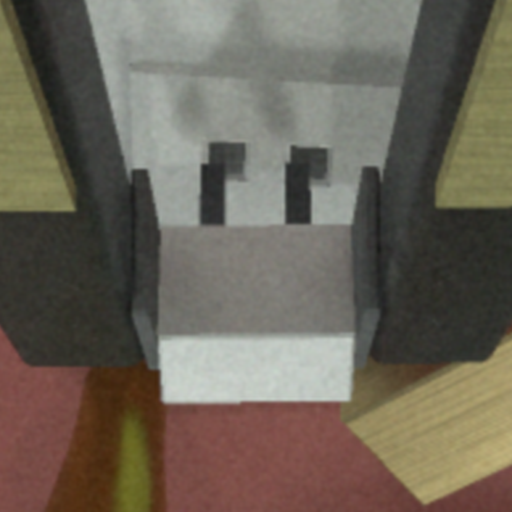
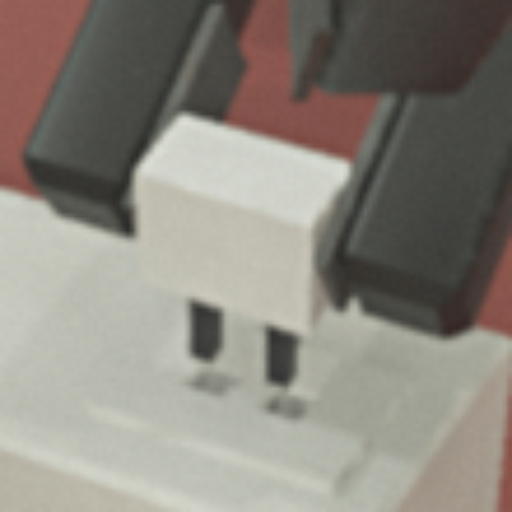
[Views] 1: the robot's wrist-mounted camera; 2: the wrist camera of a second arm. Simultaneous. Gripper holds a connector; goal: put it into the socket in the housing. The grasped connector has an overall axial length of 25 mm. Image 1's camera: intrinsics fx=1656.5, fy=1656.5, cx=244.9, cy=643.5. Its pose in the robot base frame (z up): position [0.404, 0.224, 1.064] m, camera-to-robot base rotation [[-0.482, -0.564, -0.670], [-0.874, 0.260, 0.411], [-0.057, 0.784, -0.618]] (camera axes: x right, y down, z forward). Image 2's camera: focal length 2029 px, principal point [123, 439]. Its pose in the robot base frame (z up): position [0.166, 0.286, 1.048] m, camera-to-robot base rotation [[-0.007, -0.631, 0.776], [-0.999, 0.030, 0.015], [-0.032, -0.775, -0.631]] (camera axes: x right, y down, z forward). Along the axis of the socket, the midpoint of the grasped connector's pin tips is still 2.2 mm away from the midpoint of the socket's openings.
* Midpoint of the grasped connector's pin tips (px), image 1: [255, 172]
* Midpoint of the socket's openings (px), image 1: [267, 163]
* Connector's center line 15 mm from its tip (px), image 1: [256, 289]
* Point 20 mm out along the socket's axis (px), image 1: [255, 298]
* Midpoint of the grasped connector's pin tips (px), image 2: [243, 365]
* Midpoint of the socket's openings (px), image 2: [250, 390]
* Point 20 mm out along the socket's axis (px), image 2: [252, 215]
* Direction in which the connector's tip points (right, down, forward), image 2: [0.04, 0.68, 0.73]
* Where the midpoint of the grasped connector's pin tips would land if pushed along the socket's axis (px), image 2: [243, 384]
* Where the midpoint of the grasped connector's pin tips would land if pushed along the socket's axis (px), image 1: [256, 158]
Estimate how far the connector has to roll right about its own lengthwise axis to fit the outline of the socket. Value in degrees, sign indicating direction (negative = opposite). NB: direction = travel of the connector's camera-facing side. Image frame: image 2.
-2
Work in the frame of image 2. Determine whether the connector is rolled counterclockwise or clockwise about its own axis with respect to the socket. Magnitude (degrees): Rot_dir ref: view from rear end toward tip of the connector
Counterclockwise, 2 deg
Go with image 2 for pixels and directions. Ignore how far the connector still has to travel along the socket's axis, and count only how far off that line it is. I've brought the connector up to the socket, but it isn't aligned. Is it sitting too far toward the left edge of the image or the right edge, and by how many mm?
The left edge, 1 mm
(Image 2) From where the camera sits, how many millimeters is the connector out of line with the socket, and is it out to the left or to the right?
1 mm, to the left
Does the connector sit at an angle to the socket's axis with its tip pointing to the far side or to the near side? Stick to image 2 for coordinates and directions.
Far side
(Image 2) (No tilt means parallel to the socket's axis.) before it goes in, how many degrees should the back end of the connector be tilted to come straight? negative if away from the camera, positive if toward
-8°
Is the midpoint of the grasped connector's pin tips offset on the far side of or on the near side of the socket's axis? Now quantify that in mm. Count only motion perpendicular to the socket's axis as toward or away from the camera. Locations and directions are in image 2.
Far side, 1 mm
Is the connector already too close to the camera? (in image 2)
No
